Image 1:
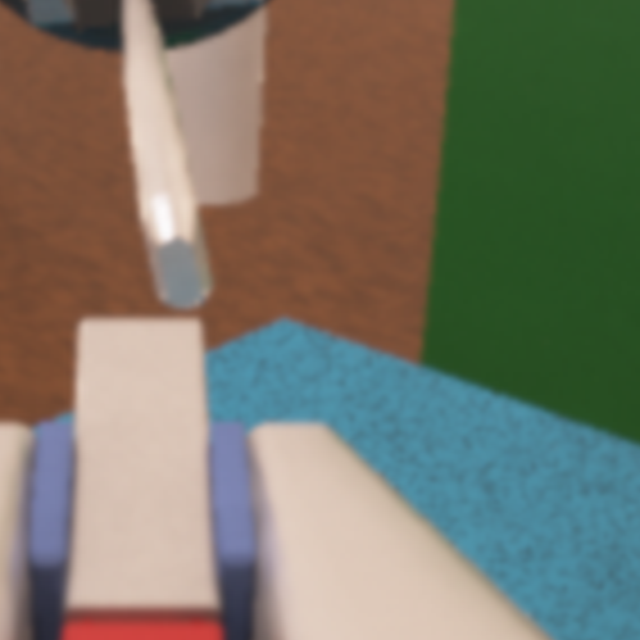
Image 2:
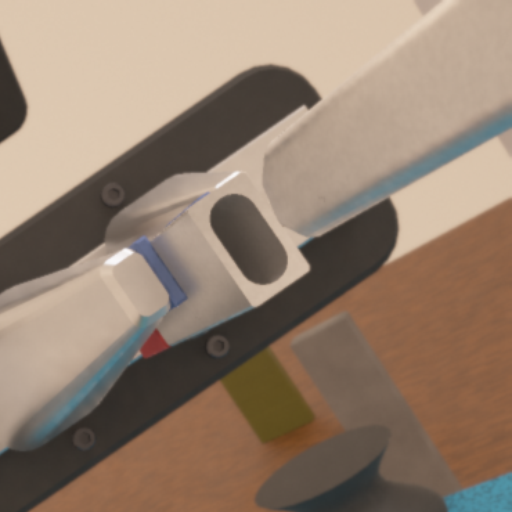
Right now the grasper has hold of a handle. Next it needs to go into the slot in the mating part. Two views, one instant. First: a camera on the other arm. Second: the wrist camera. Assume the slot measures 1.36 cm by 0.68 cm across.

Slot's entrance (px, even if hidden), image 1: x=140, y=408
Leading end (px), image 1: x=180, y=271
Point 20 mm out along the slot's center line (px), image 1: x=140, y=292
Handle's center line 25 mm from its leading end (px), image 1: x=162, y=163
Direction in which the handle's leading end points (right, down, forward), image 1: [0.05, 0.54, -0.84]
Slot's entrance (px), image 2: x=248, y=239
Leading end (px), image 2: x=281, y=198
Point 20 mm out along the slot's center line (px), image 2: x=316, y=195
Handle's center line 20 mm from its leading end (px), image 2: x=378, y=132
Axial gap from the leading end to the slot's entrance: 20.2 mm
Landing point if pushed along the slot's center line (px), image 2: x=218, y=241
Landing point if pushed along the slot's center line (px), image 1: x=185, y=386

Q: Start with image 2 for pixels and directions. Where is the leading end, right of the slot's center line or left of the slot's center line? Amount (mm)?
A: 4.1 mm left

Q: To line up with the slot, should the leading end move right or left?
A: Right

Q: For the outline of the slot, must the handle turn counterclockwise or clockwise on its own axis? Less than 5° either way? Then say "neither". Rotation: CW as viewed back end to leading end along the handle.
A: Counterclockwise

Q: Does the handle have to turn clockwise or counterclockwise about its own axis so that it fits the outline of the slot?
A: Counterclockwise

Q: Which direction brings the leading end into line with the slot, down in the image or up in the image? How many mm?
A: 0.3 mm up

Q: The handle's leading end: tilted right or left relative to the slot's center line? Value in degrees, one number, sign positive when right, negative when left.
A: -2

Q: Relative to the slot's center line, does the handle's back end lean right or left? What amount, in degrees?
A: 2° right

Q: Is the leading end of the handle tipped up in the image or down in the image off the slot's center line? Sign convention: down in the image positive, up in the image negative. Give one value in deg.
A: 1

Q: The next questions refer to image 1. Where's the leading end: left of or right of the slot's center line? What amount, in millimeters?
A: 3.6 mm right

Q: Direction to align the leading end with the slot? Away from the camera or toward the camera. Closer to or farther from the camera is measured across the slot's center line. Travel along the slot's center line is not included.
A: Away

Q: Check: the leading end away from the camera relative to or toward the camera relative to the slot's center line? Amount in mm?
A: 1.9 mm toward
